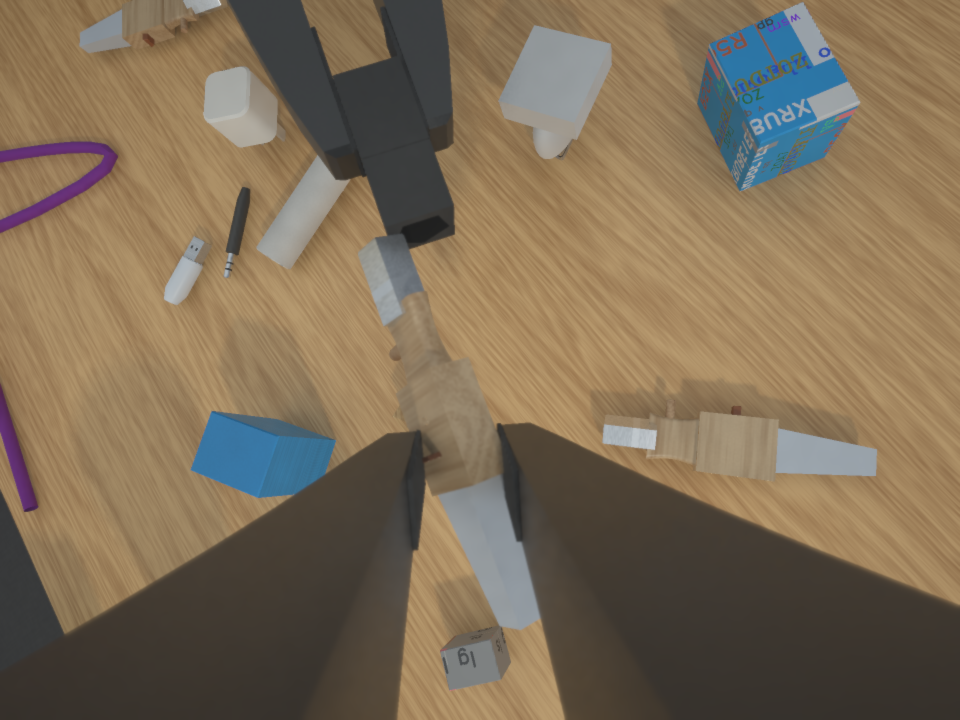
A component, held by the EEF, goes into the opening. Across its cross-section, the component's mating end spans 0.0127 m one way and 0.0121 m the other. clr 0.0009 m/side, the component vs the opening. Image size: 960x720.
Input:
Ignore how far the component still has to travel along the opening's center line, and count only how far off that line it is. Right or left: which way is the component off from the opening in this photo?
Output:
It's off to the left.
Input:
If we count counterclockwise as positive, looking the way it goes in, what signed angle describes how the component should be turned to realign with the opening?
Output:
26°
